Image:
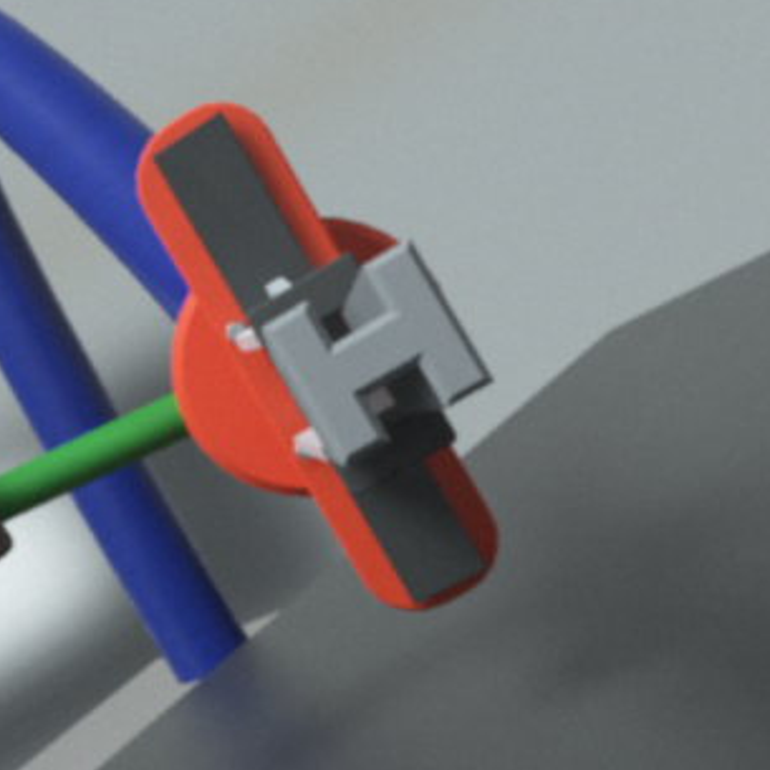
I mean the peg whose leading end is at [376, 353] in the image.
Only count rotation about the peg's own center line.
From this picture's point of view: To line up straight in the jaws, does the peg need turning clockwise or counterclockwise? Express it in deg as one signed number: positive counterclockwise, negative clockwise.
0
